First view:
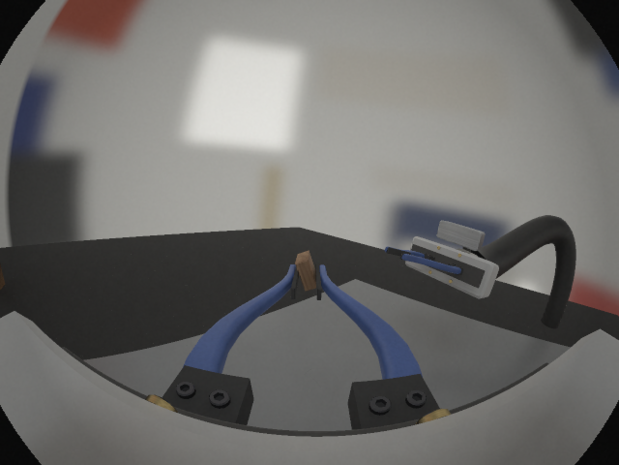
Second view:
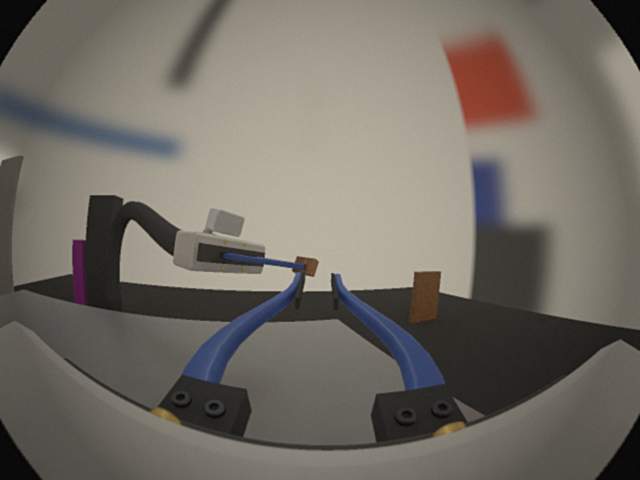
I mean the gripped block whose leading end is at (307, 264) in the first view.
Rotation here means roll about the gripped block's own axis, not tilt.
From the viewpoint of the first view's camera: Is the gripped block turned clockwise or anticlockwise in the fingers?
Anticlockwise
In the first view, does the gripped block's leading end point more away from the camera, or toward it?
Away
